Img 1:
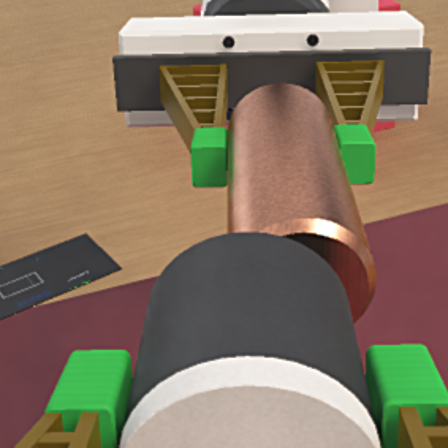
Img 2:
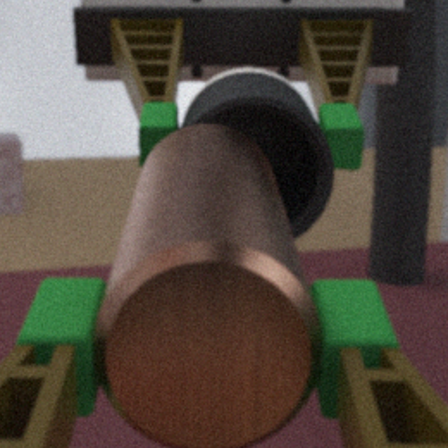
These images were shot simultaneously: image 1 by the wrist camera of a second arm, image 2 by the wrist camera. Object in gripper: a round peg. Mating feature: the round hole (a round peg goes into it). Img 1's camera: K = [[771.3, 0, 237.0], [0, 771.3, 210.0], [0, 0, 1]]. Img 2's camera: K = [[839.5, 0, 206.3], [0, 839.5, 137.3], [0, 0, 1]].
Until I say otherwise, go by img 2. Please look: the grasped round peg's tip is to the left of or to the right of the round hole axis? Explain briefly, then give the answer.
Tip at (207, 188), round hole at (253, 175)
Gap along the axis ≈ 10.9 mm
Pushed straight in, it lands at (207, 175)
Its miss has a component of 45.9 px left
Scale that way ≈ 4.07 px/mm
Offset = 45.9 / 4.07 = 11.3 mm
So: left

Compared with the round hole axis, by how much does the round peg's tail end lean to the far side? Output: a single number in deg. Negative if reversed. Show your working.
If it were straight, the round peg would be seen about 17° from end-on
It's seen about 15° from end-on
Its tail end leans 17 - 15 = 2° to the near side, so its tip points to the far side
So: -2

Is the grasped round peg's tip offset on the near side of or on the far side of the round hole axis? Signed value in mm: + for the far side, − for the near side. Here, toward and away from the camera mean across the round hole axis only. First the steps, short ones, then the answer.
Img 2: tip at (207, 188), round hole at (253, 175)
Img 1: tip at (302, 289), round hole at (248, 321)
Let g be the gap along the axis, d the offset away from img 2's camera, and s the offset to the right in img 2
s ≈ -11.3 mm
In img 2 it looks 1.3 mm out along the axis: 0.29 g + 0.95 d + 0.09 s = 1.3
In img 1 it looks 6.4 mm out along the axis: 0.57 g - 0.82 d + 0.04 s = 6.4
Solving: g = 10.8 mm, d = -0.9 mm
So: -0.9
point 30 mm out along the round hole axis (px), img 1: (247, 245)
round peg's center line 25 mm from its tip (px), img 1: (293, 229)
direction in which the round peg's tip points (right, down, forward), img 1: [0.01, 0.48, -0.88]
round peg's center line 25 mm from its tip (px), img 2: (207, 220)
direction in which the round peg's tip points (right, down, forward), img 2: [0.00, -0.21, 0.98]
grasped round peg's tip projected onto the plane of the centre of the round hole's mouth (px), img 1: (306, 319)
